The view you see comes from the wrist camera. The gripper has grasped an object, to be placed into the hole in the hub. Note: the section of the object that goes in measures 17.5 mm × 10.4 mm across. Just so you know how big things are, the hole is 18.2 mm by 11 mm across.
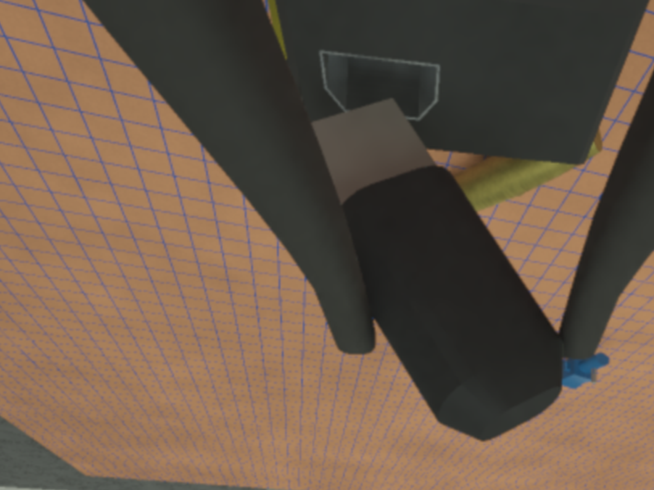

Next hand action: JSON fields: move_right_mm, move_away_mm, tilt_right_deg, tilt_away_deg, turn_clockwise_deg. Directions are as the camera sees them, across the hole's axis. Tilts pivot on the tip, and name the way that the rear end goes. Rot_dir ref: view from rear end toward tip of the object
{"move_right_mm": 5.8, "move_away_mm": -1.4, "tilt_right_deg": -31, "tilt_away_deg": 9, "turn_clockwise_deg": -6}
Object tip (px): (343, 139)
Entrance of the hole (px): (381, 88)
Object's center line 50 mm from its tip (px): (501, 384)
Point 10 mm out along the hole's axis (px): (379, 142)
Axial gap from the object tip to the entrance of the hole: 9.4 mm
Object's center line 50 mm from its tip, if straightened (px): (330, 430)
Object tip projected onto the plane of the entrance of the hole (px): (346, 88)
